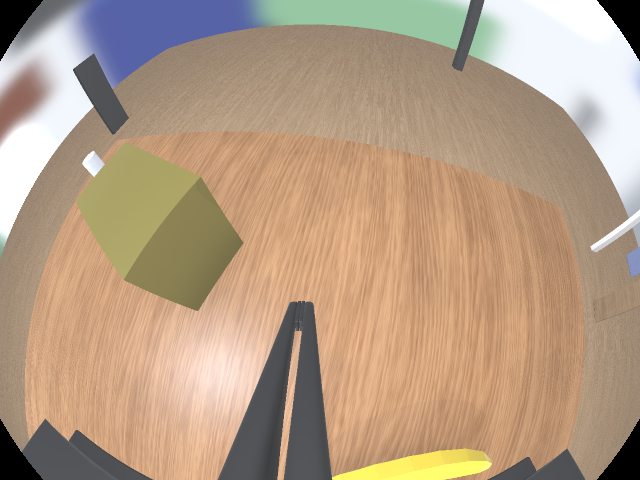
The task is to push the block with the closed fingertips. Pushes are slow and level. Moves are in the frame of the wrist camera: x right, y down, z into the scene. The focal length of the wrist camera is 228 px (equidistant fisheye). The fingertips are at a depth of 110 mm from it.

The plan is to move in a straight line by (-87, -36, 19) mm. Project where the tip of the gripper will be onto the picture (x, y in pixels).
(173, 234)

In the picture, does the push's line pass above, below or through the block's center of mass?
Through it

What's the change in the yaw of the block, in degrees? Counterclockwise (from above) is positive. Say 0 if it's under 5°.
0
